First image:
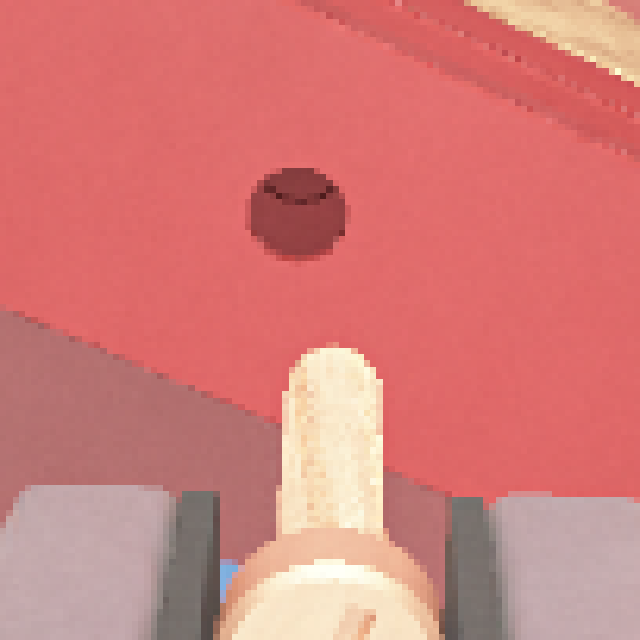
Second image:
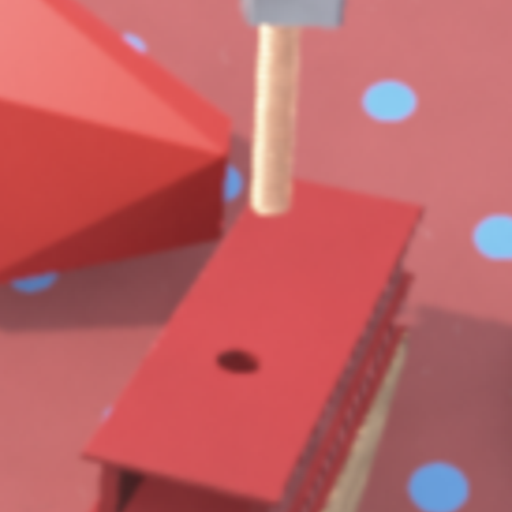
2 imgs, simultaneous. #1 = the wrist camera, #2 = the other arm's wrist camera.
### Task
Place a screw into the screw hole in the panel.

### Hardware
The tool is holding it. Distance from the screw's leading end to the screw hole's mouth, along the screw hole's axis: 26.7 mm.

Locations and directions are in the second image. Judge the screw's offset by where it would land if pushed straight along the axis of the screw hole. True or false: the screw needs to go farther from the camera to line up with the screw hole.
False
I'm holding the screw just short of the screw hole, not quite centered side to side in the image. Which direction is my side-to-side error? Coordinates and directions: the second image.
Rightward.
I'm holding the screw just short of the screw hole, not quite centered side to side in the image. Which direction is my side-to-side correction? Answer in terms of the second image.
Leftward.
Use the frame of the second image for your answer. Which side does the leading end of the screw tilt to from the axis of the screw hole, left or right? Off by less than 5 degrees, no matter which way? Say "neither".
neither
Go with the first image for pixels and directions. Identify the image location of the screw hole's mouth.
[297, 215]
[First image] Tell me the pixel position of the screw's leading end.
[333, 387]
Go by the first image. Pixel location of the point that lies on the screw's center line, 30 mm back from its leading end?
[331, 570]
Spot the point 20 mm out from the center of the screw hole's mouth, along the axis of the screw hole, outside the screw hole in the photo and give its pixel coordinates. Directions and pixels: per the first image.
[292, 308]
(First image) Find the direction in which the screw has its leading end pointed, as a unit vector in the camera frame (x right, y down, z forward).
[-0.02, -0.38, 0.92]
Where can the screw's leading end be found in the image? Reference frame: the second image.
[270, 206]
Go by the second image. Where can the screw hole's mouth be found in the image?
[238, 361]
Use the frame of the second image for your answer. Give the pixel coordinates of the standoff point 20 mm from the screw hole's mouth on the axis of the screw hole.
[250, 252]
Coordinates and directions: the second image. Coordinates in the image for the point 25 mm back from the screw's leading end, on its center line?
[279, 58]
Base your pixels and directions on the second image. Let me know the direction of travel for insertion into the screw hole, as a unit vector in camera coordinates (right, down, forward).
[-0.09, 0.87, 0.49]
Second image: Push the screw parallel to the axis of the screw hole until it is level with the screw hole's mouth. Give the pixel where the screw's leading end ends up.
[254, 352]
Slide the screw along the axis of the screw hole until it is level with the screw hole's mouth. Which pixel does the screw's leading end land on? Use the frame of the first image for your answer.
[334, 253]
